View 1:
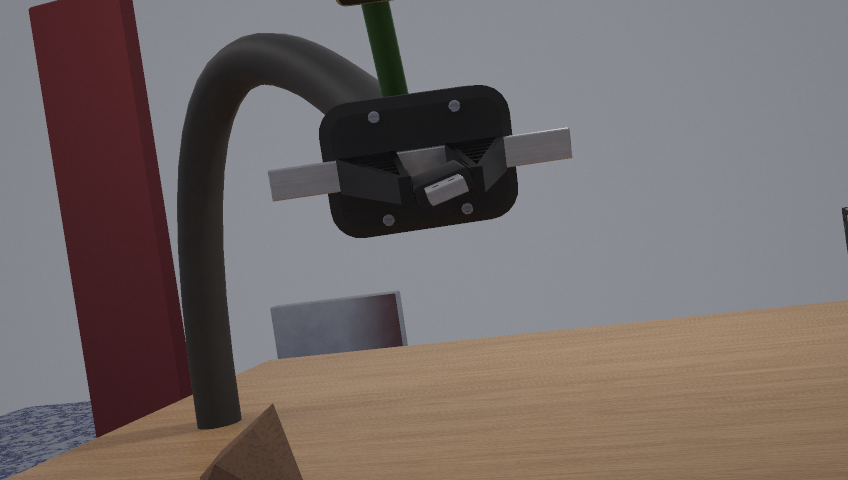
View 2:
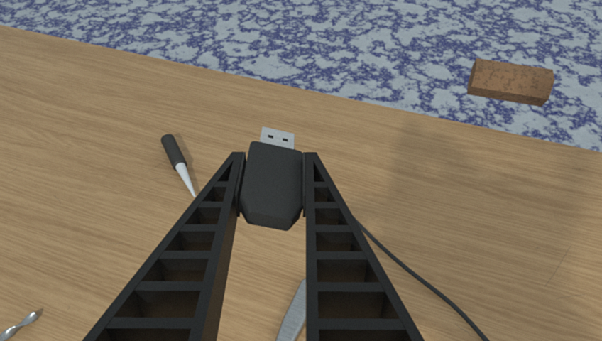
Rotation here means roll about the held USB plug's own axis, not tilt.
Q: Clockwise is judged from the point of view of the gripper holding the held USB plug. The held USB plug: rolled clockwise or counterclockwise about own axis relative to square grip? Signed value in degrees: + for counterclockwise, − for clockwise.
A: -15
